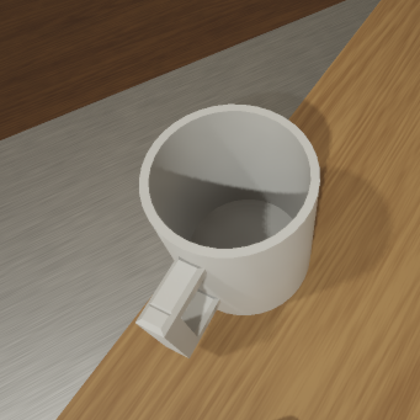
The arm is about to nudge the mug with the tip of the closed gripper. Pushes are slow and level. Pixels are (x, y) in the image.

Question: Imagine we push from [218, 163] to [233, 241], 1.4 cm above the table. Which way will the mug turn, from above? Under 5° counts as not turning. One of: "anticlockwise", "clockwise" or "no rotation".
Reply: no rotation
